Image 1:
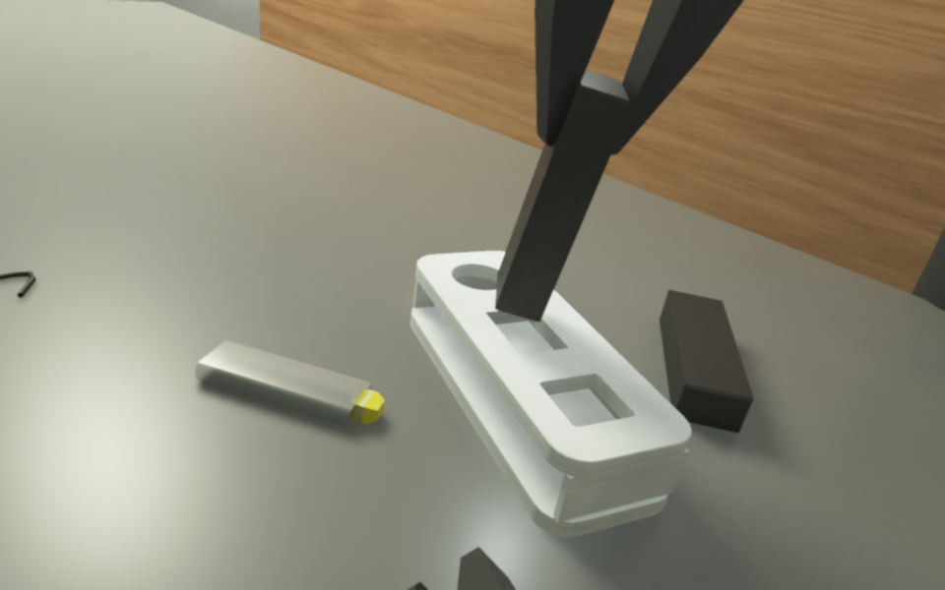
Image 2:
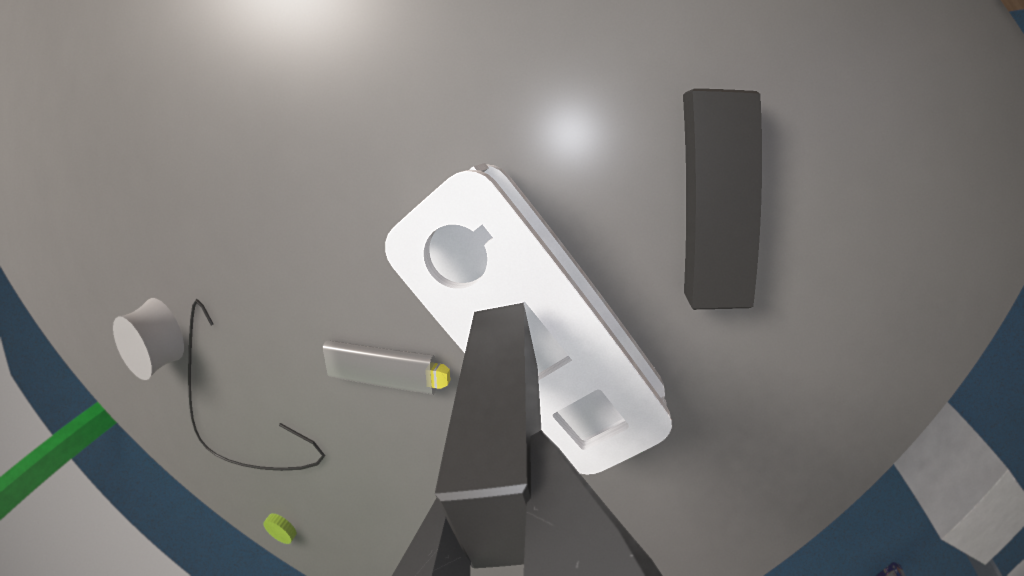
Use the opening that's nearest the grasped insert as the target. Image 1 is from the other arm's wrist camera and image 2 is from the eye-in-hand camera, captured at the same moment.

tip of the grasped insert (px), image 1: (517, 298)
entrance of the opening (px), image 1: (525, 329)
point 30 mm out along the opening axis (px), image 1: (539, 267)
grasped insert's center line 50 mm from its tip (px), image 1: (557, 195)
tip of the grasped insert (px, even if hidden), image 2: (506, 338)
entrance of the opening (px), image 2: (527, 345)
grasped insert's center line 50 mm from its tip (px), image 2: (502, 415)
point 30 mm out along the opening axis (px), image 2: (515, 382)
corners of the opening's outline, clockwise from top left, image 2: (482, 330), (524, 301), (572, 360), (529, 385)
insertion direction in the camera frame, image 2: [0.17, -0.34, 0.92]
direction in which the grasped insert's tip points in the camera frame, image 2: [0.02, -0.37, 0.93]
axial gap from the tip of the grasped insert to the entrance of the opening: 10 mm
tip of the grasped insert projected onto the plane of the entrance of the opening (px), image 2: (511, 328)
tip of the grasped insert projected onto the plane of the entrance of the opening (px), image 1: (513, 317)

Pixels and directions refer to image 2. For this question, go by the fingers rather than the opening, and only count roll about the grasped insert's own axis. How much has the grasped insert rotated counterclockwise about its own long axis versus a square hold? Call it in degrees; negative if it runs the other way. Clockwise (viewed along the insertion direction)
-26

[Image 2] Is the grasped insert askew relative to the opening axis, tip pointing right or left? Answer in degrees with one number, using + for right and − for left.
-9

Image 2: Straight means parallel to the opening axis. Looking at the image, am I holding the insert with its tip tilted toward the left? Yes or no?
Yes

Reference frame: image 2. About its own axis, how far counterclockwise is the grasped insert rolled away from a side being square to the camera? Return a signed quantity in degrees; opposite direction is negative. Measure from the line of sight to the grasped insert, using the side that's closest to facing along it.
15

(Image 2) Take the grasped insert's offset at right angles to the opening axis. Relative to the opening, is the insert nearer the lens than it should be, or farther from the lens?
Nearer

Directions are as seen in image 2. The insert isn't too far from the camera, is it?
No, it isn't.

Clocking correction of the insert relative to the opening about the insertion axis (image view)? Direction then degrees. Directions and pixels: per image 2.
CCW 27 deg
